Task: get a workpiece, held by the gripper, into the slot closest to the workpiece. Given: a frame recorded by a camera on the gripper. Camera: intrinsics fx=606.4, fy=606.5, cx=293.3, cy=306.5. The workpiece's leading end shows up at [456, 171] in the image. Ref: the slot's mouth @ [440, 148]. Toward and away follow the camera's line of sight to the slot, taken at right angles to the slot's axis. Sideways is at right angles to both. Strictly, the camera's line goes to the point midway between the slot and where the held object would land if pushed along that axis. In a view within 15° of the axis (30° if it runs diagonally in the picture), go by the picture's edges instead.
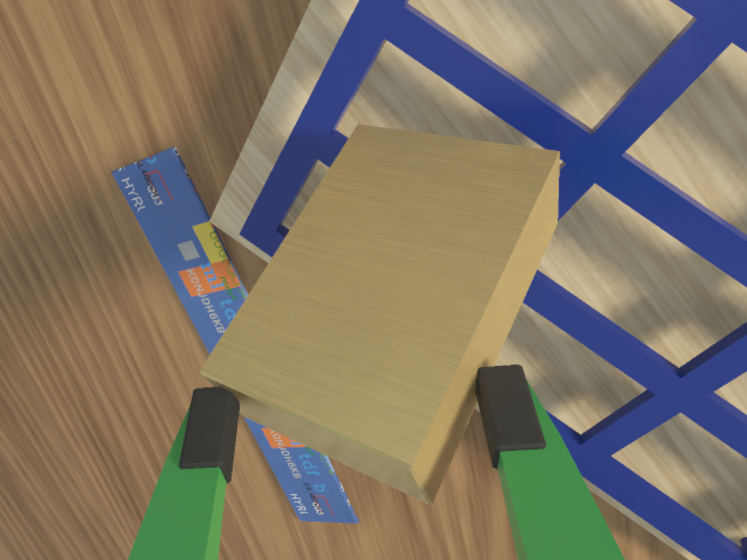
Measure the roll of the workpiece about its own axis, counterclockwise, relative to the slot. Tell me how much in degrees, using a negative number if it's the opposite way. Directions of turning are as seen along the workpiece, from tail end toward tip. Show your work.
Across its tip, its midline runs from [371, 157] to [557, 187]
Matched to the slot, that would run from [373, 119] to [538, 221]
So it's rolled about 34° counterclockwise
Final answer: 34
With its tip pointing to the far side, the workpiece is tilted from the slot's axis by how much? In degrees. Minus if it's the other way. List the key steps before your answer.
If it were straight, the workpiece would be seen about 22° from end-on
It's seen about 52° from end-on
Its tail end leans 52 - 22 = 30° to the far side, so its tip points to the near side
Final answer: -30
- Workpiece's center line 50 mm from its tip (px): [363, 342]
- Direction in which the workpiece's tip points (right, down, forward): [0.49, -0.80, 0.34]
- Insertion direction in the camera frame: [0.39, -0.52, 0.76]
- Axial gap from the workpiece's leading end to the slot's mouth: 10.2 mm
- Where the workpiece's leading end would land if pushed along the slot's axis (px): [464, 157]
